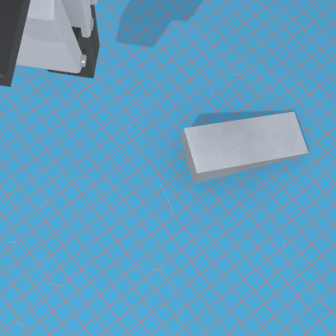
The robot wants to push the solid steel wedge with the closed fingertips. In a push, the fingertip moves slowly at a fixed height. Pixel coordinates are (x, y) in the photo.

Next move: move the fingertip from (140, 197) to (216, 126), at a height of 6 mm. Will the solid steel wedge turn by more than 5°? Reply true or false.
true
